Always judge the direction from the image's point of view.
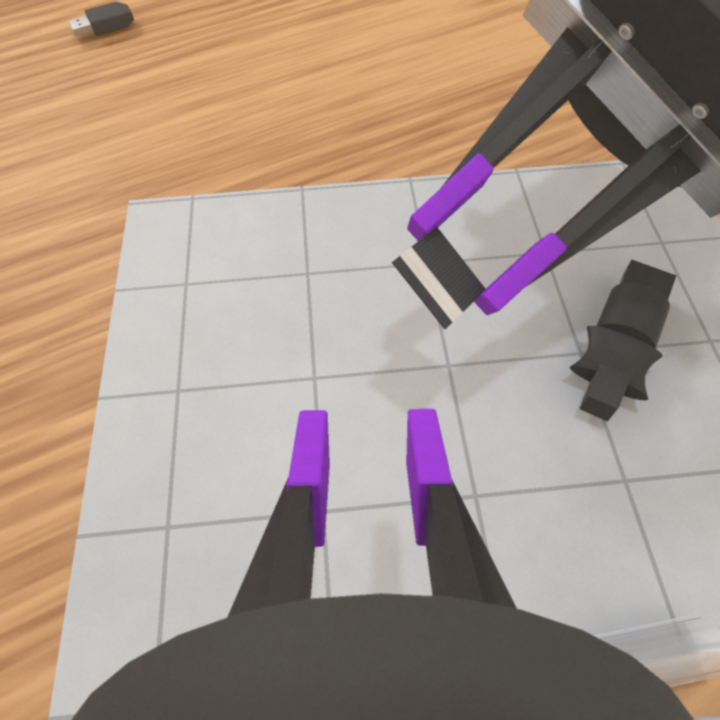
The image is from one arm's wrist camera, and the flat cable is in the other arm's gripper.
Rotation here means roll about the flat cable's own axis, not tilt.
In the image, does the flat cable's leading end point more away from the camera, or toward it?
Toward
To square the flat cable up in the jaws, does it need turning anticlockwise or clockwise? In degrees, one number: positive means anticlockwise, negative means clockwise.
6
